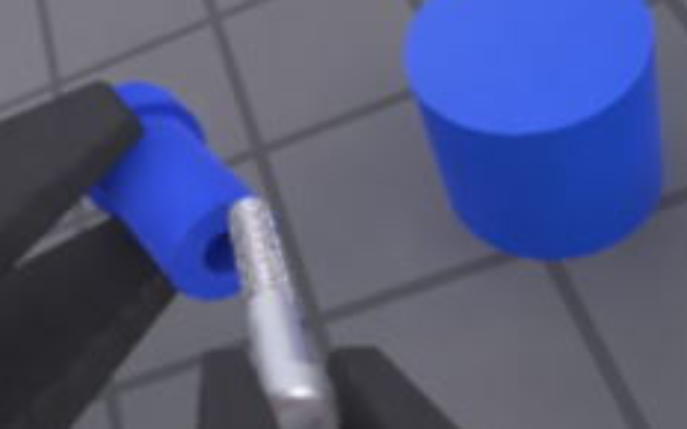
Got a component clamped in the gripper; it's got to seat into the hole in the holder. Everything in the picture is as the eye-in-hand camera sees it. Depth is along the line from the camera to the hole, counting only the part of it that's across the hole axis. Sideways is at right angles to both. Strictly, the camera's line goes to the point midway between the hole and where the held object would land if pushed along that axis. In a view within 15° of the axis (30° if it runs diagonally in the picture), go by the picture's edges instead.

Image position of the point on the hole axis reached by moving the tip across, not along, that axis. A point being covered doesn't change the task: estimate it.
[234, 261]
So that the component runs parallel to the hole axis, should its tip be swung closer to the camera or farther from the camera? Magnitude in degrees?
Closer, 15 deg
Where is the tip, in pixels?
[249, 215]
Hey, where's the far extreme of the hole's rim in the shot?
[239, 265]
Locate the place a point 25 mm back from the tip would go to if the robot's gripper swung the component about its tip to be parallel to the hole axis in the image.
[417, 387]
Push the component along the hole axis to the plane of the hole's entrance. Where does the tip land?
[240, 207]
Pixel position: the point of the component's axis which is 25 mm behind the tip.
[290, 396]
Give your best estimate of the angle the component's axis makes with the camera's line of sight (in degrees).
32 deg
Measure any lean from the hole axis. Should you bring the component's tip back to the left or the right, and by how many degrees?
The left, 17°
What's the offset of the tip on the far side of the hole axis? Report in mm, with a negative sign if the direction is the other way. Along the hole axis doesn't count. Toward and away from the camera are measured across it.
-3
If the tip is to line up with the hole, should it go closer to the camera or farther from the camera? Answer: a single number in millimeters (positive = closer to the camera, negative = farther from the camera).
-3
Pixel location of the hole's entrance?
[226, 252]
